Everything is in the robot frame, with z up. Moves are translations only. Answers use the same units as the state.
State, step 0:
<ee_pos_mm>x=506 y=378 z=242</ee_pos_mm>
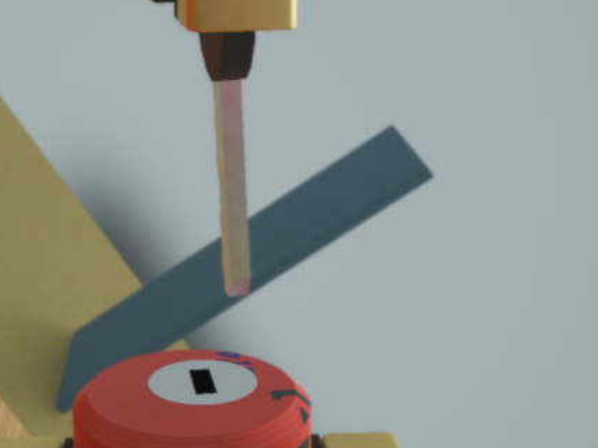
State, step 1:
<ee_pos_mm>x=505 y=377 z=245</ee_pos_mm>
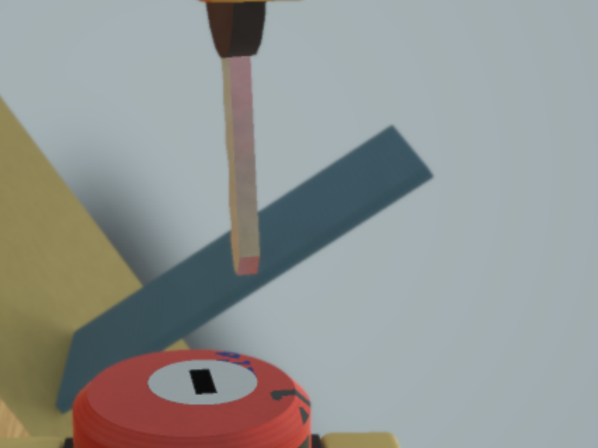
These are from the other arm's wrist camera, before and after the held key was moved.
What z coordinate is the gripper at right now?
245 mm
